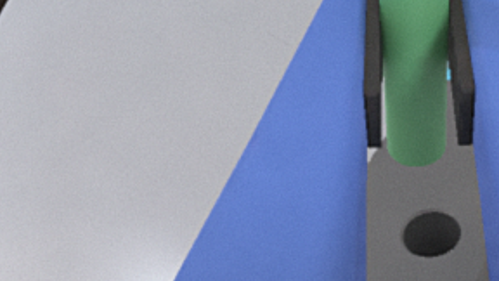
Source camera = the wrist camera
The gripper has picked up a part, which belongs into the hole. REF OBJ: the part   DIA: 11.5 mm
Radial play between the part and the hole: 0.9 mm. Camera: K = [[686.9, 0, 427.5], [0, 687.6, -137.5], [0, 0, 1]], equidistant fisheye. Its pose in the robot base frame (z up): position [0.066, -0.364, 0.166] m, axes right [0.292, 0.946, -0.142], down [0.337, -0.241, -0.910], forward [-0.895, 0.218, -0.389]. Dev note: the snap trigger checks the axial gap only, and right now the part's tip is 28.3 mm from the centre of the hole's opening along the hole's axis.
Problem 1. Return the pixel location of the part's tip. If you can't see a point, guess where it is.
(416, 150)
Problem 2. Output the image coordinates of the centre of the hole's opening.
(431, 232)
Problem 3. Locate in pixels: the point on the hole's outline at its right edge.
(459, 225)
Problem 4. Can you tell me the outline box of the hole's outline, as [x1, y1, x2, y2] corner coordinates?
[402, 210, 460, 255]
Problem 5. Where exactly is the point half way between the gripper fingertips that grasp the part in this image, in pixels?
(413, 12)
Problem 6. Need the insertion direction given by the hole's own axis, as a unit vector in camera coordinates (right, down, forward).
[0.14, 0.91, 0.39]
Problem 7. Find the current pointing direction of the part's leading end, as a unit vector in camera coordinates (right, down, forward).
[0.00, 0.91, 0.42]
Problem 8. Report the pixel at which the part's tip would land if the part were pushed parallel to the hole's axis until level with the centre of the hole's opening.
(435, 231)
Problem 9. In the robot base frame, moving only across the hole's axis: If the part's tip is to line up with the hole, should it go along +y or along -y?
-y
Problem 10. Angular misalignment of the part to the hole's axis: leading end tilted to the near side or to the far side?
Far side
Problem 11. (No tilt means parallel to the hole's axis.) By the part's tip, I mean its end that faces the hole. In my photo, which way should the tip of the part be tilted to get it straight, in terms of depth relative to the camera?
Toward the camera
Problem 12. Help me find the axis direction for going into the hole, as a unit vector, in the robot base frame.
[0.00, 0.00, -1.00]
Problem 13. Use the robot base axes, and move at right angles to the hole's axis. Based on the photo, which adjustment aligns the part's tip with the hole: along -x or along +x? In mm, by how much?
0.2 mm -x
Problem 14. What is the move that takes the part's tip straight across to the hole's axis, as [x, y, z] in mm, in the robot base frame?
[-0.2, -1.0, 0.0]
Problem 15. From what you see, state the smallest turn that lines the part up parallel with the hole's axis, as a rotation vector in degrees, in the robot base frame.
[7, -4, 0]
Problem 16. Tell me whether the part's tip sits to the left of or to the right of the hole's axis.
Right
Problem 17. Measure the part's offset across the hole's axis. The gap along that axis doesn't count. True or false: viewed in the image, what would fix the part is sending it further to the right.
False
